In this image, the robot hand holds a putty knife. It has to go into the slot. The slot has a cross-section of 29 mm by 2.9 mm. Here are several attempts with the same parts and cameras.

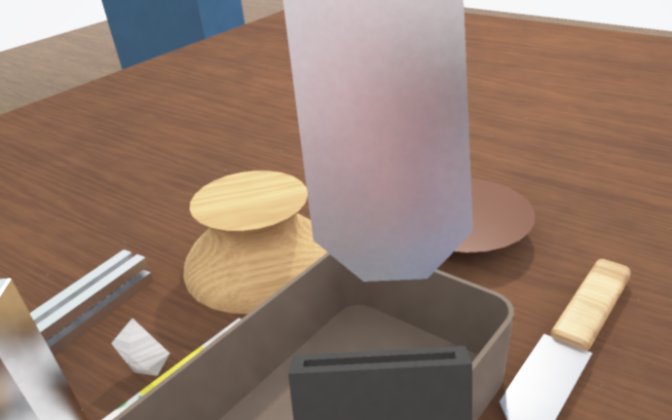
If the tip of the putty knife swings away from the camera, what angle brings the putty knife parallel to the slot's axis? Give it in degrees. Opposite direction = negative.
2

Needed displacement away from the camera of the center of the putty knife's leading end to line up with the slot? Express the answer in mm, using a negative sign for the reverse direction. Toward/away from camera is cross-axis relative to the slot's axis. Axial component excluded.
2.4
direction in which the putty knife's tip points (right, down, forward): [0.09, 0.95, 0.30]

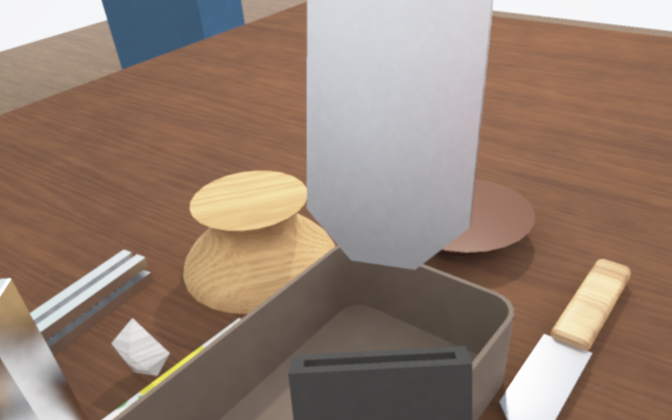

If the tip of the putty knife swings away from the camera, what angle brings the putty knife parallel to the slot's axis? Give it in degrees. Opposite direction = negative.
0

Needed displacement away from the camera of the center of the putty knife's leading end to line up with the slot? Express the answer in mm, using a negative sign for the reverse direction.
7.4
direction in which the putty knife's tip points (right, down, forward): [-0.04, 0.94, 0.33]

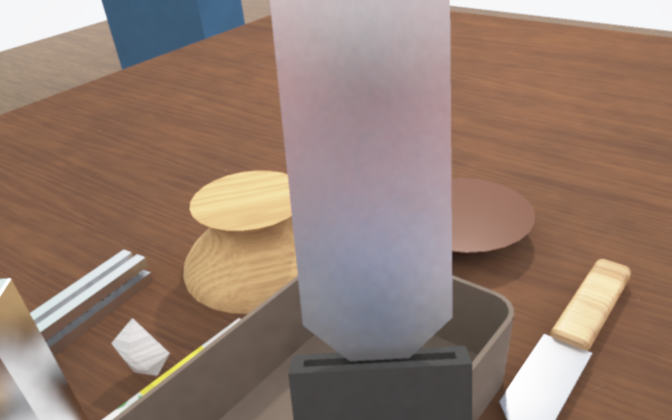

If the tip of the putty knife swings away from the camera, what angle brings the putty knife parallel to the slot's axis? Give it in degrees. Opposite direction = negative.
0

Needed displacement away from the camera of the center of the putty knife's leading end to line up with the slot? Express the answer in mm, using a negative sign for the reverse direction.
0.0
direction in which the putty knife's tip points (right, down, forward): [0.05, 0.94, 0.34]

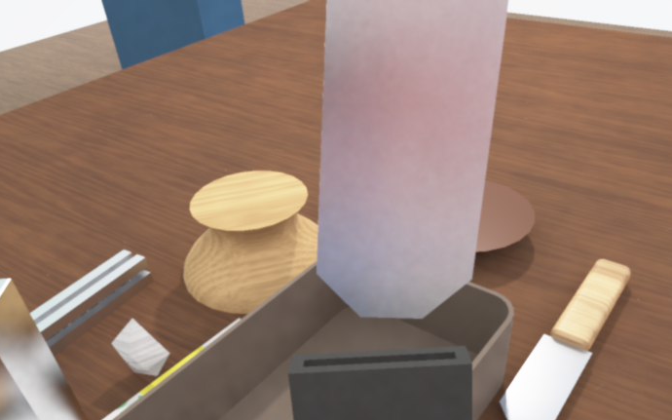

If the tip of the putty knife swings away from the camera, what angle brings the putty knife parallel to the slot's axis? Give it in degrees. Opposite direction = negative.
0

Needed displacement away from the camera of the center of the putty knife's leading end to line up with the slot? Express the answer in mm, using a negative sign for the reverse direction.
2.2
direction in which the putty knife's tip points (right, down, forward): [-0.07, 0.94, 0.33]

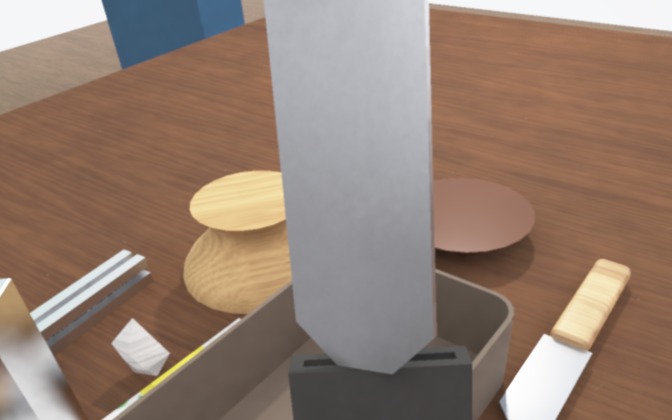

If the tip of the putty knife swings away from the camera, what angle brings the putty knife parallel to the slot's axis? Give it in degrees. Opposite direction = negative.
2

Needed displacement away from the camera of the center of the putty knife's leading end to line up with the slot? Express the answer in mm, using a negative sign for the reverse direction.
4.2
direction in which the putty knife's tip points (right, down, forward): [0.06, 0.95, 0.29]

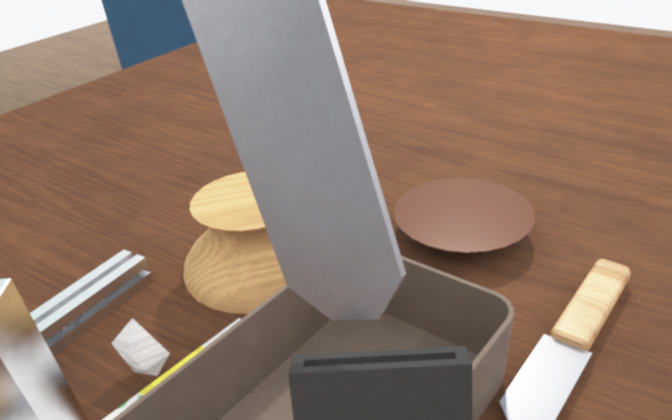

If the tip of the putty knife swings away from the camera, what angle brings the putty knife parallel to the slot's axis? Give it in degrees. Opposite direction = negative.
1

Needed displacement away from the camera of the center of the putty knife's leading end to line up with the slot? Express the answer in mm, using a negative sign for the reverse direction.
-2.1
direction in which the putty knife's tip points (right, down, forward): [0.29, 0.91, 0.31]

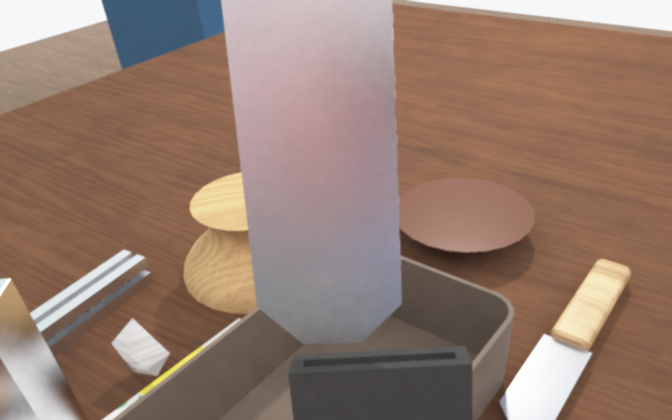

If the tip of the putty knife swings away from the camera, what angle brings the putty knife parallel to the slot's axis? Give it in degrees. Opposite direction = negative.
1

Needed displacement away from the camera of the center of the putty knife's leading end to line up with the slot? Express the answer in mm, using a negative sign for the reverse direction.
-3.7
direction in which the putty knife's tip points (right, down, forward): [0.05, 0.95, 0.32]

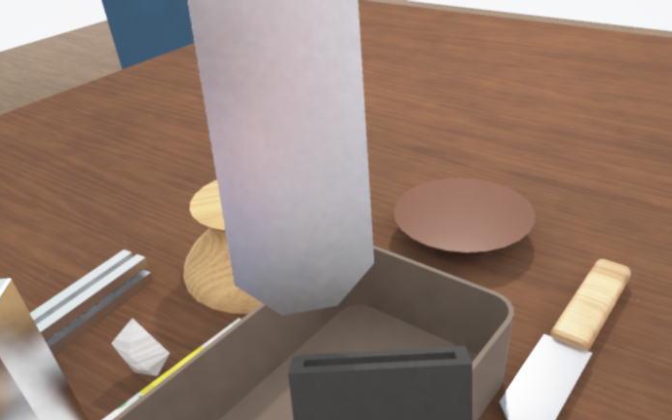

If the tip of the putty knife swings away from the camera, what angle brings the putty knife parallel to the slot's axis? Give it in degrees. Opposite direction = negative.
-3

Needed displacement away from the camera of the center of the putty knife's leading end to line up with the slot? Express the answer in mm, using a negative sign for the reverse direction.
-9.8
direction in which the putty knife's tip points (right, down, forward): [0.06, 0.92, 0.39]
